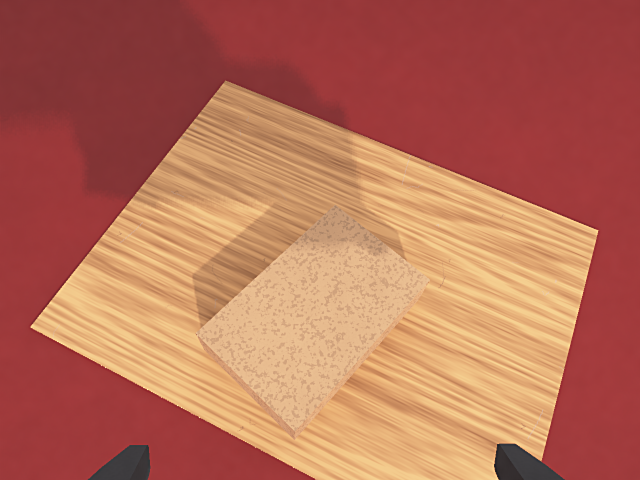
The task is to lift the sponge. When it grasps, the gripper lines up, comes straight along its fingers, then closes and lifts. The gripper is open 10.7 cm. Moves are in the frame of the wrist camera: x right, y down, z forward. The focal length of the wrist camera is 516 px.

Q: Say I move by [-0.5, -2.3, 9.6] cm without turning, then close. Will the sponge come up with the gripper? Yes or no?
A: No

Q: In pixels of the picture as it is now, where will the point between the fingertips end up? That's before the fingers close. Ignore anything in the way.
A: [313, 328]

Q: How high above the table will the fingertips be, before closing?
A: 2.8 cm

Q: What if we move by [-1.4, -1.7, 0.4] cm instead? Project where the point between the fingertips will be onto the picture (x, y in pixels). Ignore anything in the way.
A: [280, 395]

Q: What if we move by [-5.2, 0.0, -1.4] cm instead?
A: [141, 476]

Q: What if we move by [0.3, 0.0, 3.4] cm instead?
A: [332, 417]
